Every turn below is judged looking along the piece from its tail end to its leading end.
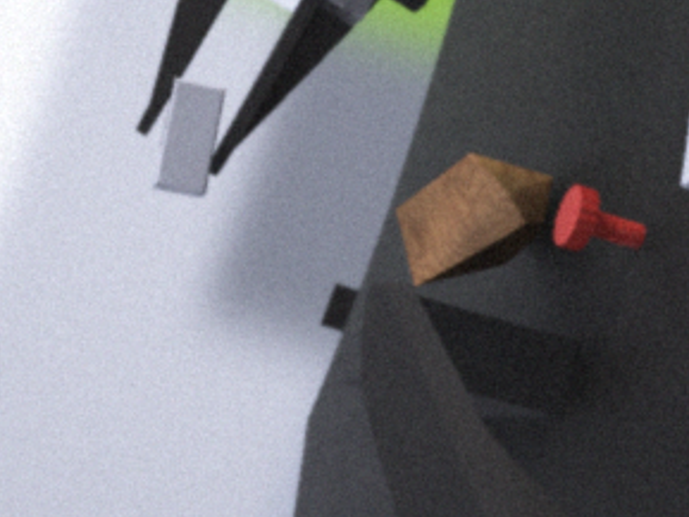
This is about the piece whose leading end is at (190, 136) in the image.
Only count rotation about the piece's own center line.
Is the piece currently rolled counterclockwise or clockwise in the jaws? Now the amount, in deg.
clockwise, 19°
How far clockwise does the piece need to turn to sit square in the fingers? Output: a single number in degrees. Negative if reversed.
-19
